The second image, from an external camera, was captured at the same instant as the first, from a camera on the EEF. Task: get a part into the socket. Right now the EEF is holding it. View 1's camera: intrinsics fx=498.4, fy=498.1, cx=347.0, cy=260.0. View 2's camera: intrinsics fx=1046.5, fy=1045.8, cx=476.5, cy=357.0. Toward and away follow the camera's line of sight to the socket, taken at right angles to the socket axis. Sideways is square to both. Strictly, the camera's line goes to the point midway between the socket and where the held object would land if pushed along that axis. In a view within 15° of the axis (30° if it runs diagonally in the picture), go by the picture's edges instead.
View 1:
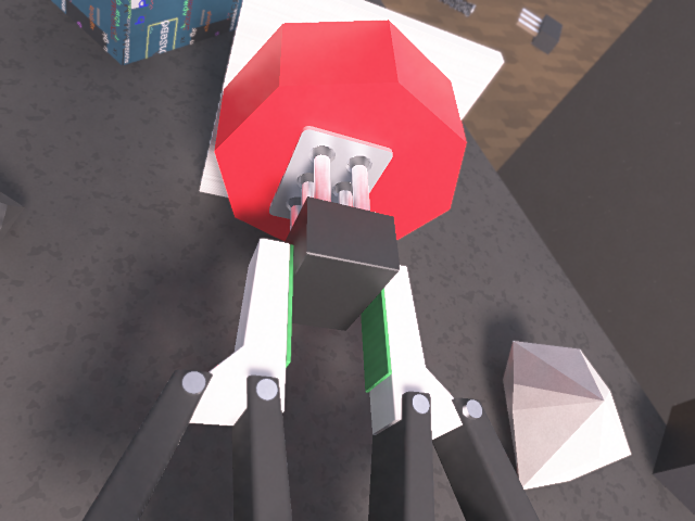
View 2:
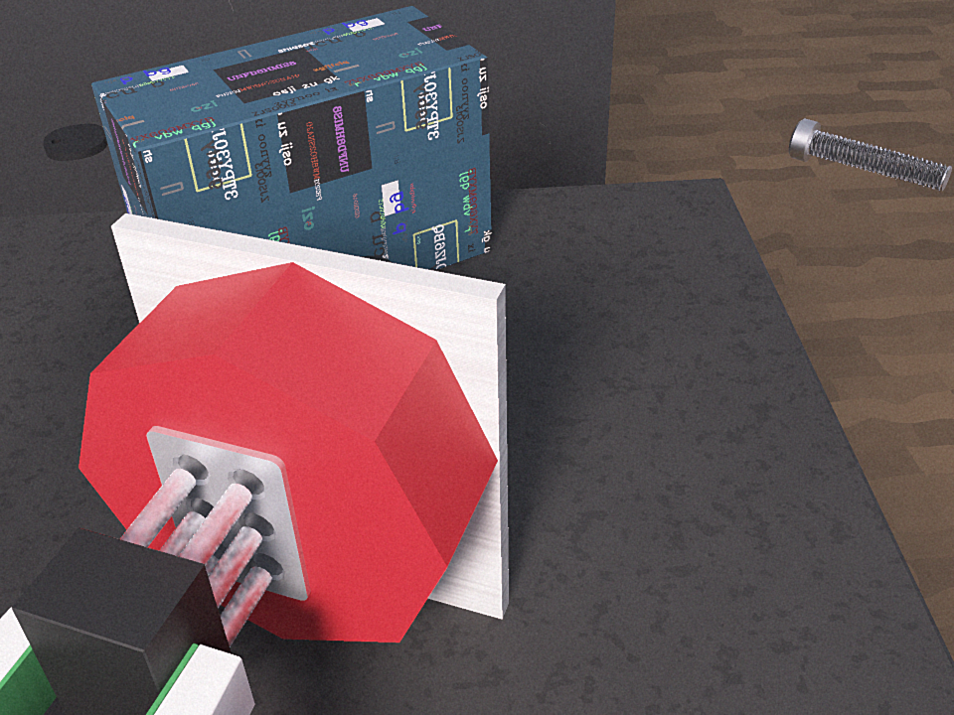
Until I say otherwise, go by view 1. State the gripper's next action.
It's lined up and straight, so slide it straight in.

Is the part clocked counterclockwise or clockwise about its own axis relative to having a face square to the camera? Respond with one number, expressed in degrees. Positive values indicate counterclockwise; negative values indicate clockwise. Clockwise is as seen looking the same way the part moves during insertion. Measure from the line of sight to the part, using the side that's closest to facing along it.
-21
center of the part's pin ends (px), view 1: (327, 190)
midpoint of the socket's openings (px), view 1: (327, 185)
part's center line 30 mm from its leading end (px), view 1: (328, 270)
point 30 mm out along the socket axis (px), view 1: (329, 264)
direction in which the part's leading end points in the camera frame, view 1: [-0.04, -0.83, 0.55]
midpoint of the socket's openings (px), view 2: (230, 519)
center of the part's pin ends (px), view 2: (224, 527)
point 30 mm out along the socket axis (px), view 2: (143, 643)
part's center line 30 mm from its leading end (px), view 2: (135, 653)
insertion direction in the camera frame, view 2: [0.34, -0.61, 0.72]
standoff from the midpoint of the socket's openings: 2.2 mm
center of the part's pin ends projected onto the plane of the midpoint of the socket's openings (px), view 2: (229, 519)
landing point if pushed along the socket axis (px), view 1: (326, 185)
